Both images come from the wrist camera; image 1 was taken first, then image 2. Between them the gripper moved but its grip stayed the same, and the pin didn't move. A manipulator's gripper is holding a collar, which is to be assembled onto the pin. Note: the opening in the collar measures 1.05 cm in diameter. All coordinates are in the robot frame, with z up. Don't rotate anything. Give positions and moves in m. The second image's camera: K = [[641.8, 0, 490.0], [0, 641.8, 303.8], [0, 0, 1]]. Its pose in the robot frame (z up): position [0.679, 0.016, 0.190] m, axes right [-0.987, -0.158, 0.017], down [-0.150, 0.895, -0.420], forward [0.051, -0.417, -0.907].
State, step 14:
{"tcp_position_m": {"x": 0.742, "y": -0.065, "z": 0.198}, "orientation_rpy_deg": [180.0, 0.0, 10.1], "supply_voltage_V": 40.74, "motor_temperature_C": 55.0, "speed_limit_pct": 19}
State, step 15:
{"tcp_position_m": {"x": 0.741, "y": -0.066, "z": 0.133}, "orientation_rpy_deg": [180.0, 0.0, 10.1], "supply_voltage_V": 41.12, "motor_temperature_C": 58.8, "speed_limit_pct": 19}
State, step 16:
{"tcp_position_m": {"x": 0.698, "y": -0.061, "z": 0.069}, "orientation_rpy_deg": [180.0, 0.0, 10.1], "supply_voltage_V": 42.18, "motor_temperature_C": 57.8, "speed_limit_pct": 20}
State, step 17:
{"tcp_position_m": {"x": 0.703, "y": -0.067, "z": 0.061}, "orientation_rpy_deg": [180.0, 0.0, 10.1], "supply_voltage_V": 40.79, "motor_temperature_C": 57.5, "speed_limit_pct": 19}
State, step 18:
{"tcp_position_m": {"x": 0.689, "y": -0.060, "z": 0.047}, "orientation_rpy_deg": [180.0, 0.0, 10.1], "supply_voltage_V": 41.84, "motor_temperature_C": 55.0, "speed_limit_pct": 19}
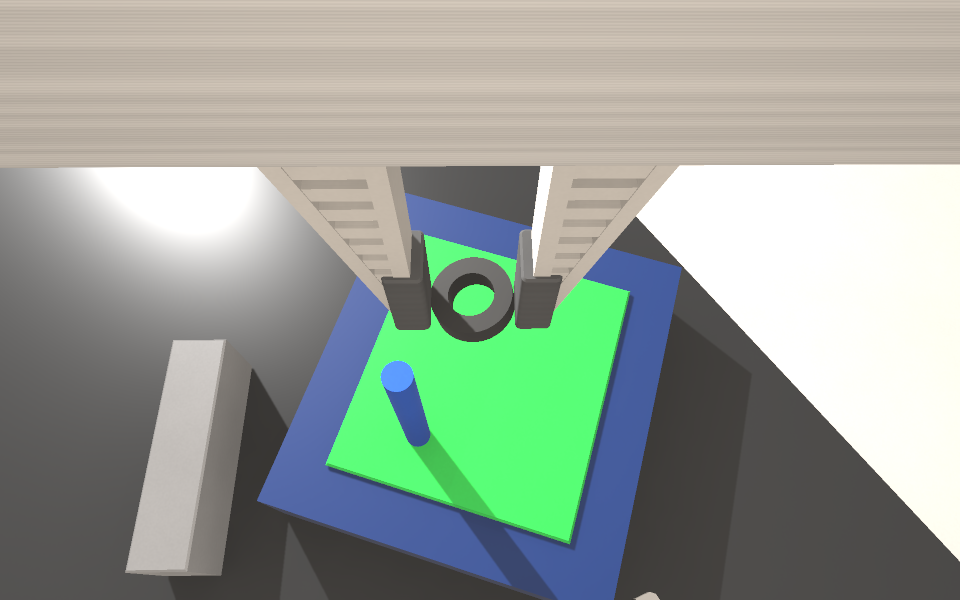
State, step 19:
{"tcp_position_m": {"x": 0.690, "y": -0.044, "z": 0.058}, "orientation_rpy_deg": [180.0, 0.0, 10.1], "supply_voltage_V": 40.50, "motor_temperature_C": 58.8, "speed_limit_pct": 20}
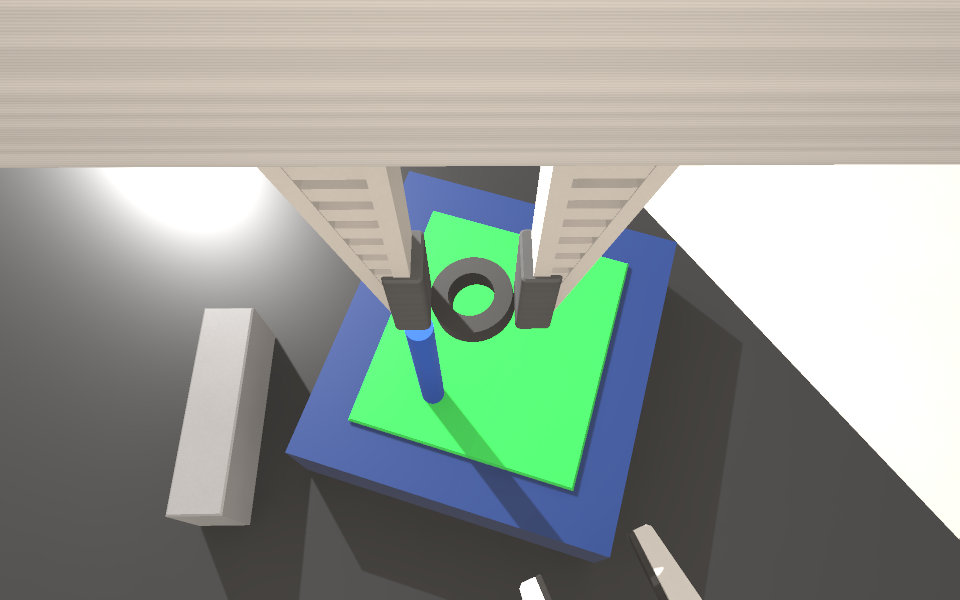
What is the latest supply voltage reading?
40.50 V
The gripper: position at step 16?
{"x": 0.698, "y": -0.061, "z": 0.069}
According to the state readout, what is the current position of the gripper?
{"x": 0.690, "y": -0.044, "z": 0.058}
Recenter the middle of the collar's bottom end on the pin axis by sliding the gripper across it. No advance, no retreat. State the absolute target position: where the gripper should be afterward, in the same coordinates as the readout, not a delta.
{"x": 0.704, "y": -0.042, "z": 0.058}
